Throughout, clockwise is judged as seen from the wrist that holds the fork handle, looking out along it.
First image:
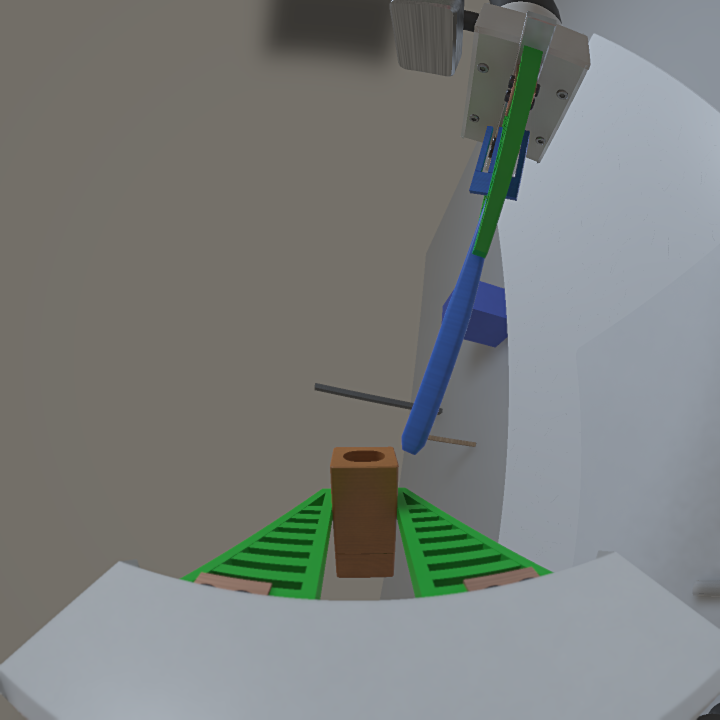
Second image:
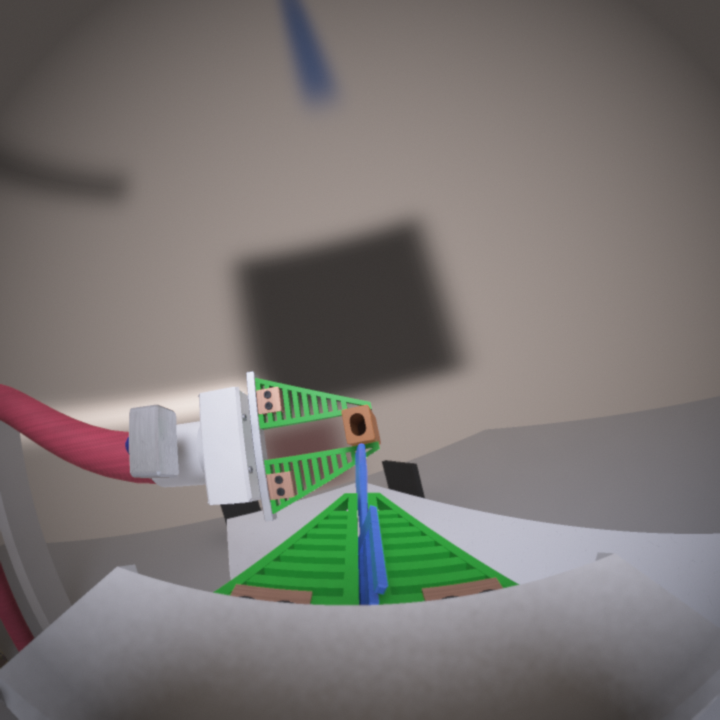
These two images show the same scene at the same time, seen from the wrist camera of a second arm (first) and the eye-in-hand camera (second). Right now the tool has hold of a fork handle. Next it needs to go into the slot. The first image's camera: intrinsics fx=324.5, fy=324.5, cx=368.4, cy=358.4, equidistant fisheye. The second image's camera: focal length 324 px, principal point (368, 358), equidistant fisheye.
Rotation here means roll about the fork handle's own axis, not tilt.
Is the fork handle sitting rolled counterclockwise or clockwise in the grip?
Clockwise
